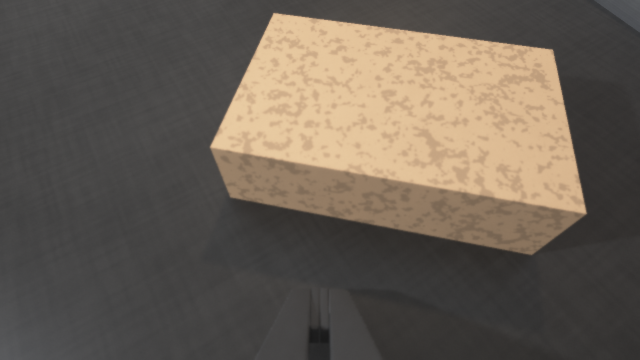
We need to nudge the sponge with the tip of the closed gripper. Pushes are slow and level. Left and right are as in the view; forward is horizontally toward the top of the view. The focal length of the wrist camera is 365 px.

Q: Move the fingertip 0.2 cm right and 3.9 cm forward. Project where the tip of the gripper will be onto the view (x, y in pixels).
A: [327, 166]

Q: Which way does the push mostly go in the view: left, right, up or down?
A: up

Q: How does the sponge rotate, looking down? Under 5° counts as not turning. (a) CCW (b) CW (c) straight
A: b
